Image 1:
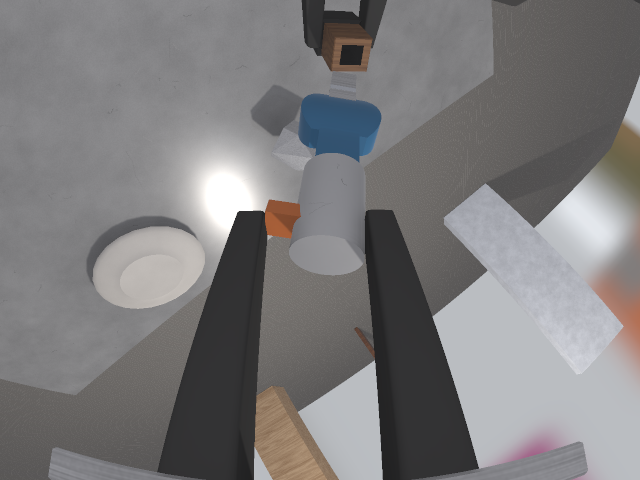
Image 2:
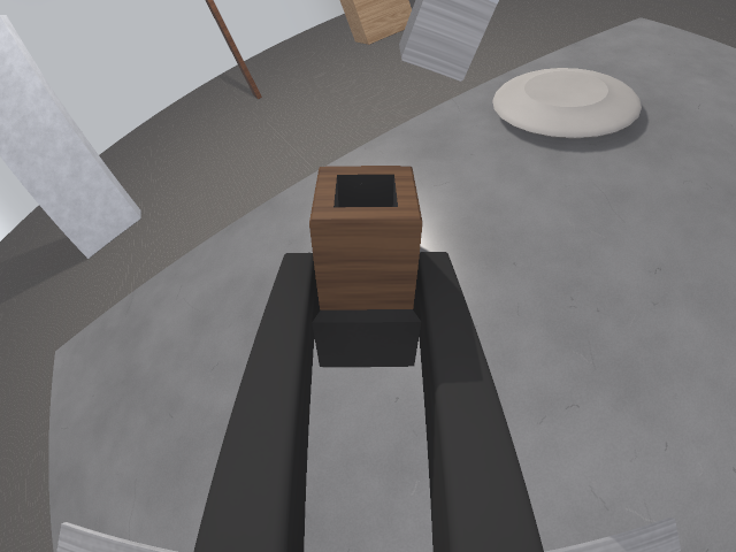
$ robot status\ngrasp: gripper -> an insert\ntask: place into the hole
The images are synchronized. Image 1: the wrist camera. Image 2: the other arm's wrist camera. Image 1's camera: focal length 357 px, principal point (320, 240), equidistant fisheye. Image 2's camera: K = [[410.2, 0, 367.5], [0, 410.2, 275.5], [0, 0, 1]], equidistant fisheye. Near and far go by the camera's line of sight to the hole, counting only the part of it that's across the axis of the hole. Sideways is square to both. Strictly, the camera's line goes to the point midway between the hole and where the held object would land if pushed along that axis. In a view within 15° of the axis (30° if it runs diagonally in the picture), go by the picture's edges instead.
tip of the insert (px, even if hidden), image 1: (342, 82)
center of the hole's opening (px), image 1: (351, 55)
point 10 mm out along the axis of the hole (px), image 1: (358, 64)
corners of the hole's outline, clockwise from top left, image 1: (342, 44), (364, 45), (360, 65), (339, 64)
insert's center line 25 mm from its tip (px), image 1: (339, 115)
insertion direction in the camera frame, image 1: [-0.21, -0.79, 0.58]
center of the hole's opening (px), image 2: (365, 189)
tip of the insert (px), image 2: (428, 63)
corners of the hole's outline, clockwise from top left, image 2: (336, 174), (394, 174), (398, 207), (333, 207)
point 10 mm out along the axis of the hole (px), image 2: (365, 132)
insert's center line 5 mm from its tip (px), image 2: (441, 32)
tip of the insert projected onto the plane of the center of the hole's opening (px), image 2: (420, 180)
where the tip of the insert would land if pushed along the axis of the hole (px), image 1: (330, 61)

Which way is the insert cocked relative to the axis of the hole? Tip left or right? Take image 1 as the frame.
right

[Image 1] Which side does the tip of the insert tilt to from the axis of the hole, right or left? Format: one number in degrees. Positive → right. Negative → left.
+14

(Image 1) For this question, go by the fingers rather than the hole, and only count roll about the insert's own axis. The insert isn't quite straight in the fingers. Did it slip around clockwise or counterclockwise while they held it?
It slipped around clockwise, 7 degrees.

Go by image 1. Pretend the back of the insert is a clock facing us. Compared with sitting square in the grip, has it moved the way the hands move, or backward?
It has moved the way the hands move, 7°.

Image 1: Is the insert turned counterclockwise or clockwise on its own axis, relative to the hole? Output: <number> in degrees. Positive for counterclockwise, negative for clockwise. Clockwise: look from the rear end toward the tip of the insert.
-2

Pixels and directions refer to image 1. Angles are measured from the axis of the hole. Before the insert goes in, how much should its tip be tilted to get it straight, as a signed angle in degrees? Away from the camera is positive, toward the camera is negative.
-11°

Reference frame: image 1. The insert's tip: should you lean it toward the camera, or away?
toward

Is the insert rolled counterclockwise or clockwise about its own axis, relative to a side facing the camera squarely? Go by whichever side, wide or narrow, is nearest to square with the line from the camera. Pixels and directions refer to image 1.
clockwise

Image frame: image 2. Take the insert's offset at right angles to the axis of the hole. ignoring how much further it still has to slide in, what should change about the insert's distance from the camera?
make it closer

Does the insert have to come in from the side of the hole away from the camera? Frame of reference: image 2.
Yes
